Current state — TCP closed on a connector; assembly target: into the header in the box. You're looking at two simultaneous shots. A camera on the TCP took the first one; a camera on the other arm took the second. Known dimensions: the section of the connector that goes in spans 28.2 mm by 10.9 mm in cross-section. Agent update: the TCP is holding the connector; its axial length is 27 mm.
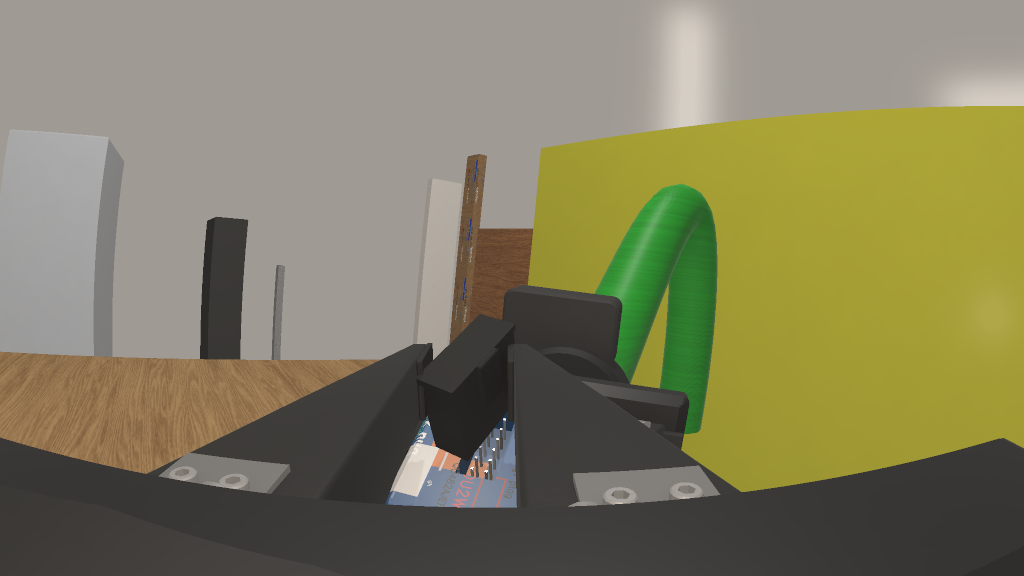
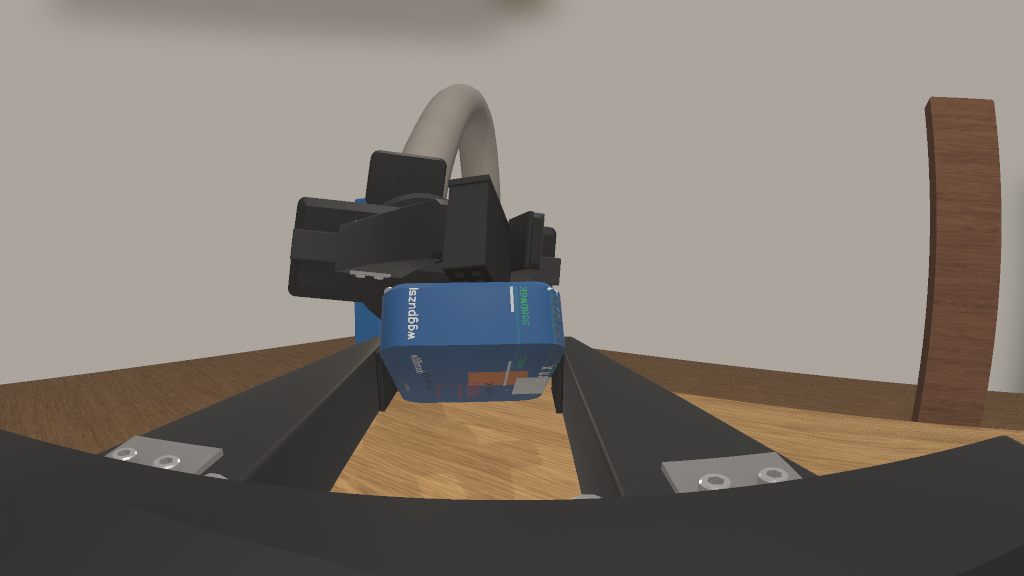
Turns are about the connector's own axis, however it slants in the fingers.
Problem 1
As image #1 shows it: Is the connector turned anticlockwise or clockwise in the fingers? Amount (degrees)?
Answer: clockwise, 31°
